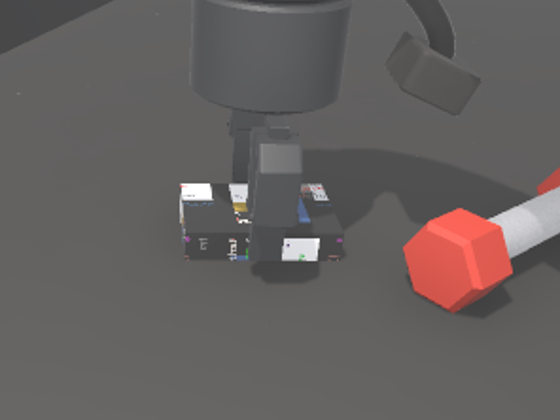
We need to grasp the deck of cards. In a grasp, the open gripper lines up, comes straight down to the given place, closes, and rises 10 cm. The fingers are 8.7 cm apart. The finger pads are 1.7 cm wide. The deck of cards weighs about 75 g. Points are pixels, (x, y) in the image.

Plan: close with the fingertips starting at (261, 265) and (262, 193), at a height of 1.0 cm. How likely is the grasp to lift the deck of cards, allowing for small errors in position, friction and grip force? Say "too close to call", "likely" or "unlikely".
too close to call
